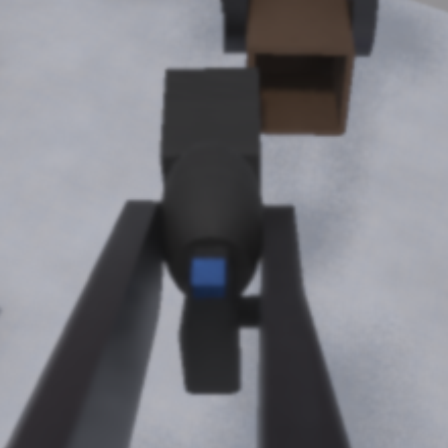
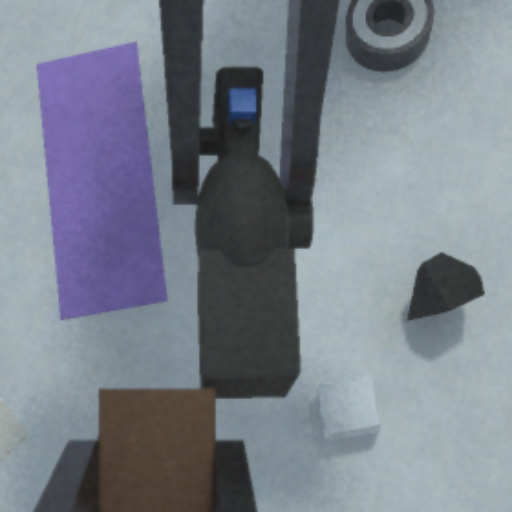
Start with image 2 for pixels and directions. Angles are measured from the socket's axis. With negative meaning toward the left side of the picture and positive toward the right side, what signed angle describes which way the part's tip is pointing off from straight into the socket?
+2°
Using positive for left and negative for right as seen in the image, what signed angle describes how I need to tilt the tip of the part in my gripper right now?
2°
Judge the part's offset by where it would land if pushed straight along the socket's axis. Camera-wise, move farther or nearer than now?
Nearer
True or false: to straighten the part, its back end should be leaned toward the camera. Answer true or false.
true
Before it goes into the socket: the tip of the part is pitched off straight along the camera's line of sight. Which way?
Toward the lens
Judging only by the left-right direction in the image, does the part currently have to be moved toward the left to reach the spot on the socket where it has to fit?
Yes
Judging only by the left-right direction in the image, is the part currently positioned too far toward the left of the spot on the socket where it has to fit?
No
